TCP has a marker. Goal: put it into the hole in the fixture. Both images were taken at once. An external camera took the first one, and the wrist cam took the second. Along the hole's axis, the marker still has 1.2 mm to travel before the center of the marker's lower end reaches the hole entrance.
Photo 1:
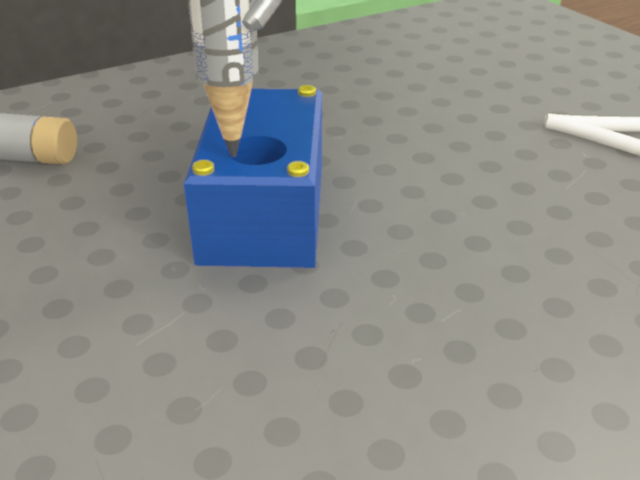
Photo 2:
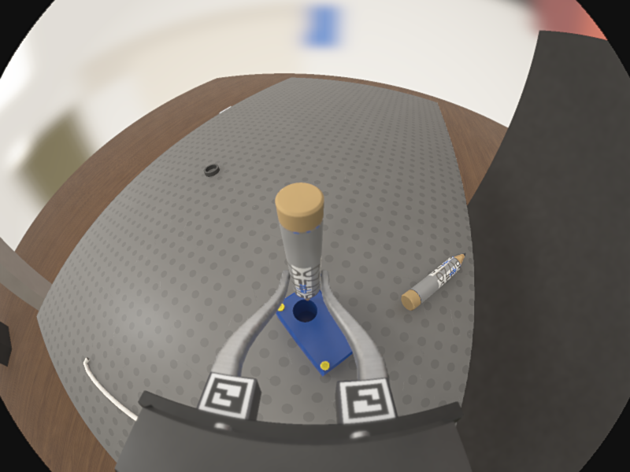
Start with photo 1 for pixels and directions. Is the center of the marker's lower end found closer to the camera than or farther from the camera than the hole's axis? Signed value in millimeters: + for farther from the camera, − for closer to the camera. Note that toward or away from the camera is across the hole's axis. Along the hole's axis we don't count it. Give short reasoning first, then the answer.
Photo 1: lower end at [233, 155], hole at [257, 150]
Photo 2: lower end at [307, 299], hole at [305, 310]
Let g be the gap along the axis, d the offset away from photo 1's camera, and s the offset to the right in photo 1
s ≈ -7.9 mm
In photo 1 it looks -1.4 mm out along the axis: 0.88 g + 0.48 d + 0.01 s = -1.4
In photo 2 it looks 8.5 mm out along the axis: 0.31 g - 0.76 d - 0.57 s = 8.5
Solving: g = 1.1 mm, d = -4.8 mm
Final answer: -4.8
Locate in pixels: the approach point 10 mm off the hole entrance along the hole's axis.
[255, 122]
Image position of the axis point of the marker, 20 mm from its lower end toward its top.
[229, 98]
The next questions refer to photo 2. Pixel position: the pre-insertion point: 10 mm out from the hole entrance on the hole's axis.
[304, 306]
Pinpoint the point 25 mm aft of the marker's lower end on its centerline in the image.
[306, 287]
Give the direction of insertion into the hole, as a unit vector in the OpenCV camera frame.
[0.00, 0.60, 0.80]
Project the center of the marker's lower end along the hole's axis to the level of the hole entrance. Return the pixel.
[307, 300]
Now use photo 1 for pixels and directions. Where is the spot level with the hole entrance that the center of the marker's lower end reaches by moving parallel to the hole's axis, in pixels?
[233, 158]
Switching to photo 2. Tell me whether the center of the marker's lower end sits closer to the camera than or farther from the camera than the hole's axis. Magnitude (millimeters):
8.7 mm farther
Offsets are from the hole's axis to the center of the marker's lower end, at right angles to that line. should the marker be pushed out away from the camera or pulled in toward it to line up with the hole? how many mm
pulled in toward the camera, 8.7 mm
